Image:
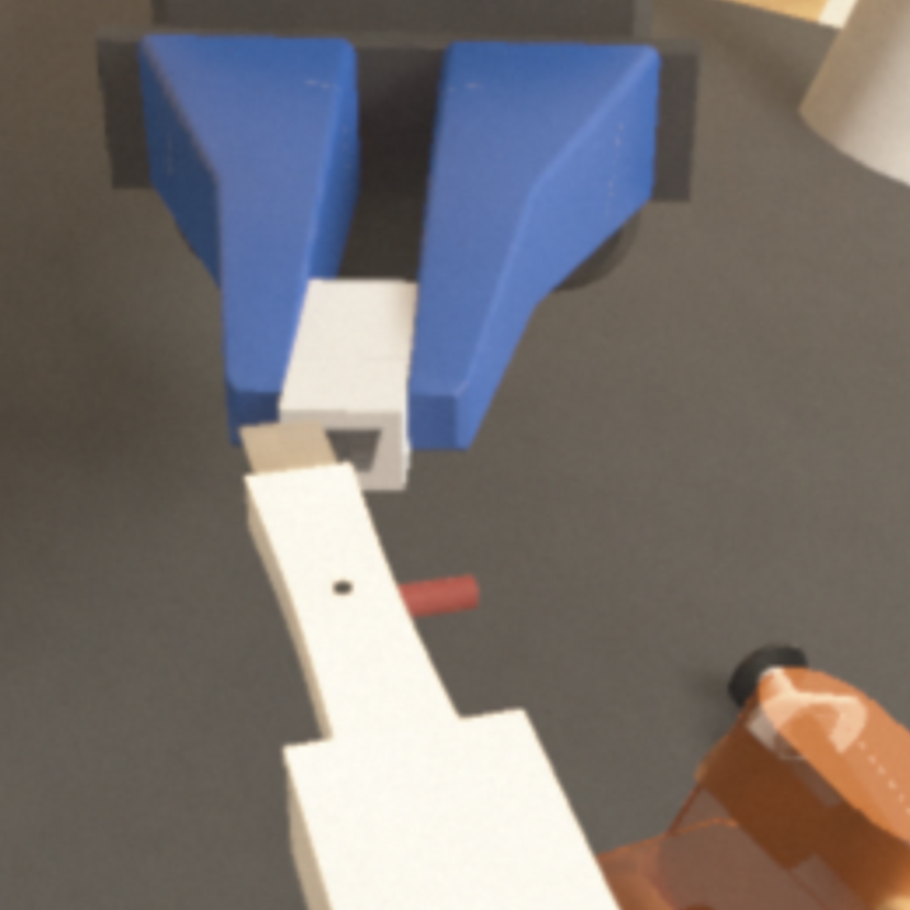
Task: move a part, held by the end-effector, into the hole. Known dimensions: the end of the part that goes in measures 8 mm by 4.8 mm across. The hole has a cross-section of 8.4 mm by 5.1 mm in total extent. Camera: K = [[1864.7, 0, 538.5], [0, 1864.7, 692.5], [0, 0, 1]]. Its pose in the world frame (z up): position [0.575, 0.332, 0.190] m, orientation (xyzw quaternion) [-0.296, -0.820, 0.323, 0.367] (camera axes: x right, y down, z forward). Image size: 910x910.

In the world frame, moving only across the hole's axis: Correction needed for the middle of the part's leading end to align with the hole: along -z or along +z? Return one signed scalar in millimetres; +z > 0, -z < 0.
-1
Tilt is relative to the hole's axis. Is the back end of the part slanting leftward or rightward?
It slants rightward.
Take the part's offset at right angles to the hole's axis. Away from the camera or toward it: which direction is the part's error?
Toward the camera.
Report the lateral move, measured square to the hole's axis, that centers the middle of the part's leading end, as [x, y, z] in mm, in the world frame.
[-4.1, 5.2, -0.9]
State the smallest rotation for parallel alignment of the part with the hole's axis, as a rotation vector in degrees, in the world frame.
[-4, 5, -15]
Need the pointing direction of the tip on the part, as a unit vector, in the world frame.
[-0.59, -0.80, -0.09]
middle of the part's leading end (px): [280, 443]
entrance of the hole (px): [342, 450]
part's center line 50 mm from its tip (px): [390, 738]
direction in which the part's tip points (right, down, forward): [-0.28, -0.58, 0.77]
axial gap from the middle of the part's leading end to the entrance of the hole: 5 mm
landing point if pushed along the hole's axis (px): [285, 419]
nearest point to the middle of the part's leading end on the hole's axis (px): [338, 474]
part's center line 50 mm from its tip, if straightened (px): [208, 748]
